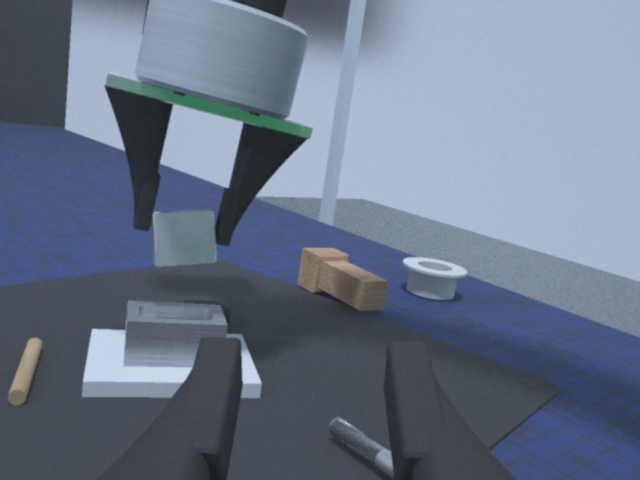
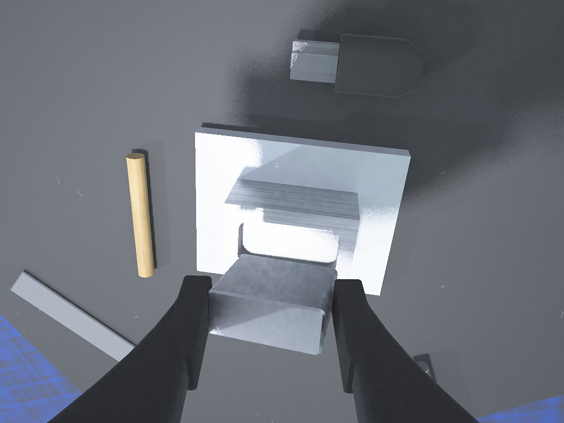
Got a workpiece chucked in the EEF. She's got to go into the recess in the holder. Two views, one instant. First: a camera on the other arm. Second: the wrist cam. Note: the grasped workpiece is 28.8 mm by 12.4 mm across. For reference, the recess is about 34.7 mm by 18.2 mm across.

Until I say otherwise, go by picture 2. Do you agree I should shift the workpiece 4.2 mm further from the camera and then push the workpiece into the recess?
Not yet. Swing the workpiece's back end 8.6° to the right and 9.5° further from the camera, pivoting on its leading end. Turn it 2.2° clockwise, as seen from its back end. Then make that move, and guide it straight in.
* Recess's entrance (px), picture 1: x=176, y=312
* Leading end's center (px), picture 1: x=185, y=263
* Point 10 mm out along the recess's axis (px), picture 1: x=178, y=292
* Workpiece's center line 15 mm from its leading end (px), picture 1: x=183, y=232
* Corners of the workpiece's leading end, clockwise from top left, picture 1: x=154, y=264, x=212, y=260, x=216, y=262, x=156, y=266
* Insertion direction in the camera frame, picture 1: [-0.14, 0.97, 0.21]
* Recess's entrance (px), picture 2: x=287, y=248
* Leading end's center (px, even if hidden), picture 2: x=287, y=279
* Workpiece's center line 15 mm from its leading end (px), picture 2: x=273, y=303
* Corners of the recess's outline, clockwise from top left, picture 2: x=238, y=219, x=341, y=232, x=334, y=277, x=237, y=264
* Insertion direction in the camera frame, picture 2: [0.12, -0.45, 0.89]
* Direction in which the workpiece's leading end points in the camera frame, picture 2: [0.24, -0.27, 0.93]
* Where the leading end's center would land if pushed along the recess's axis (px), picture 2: x=294, y=239
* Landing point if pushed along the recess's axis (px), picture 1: x=180, y=309
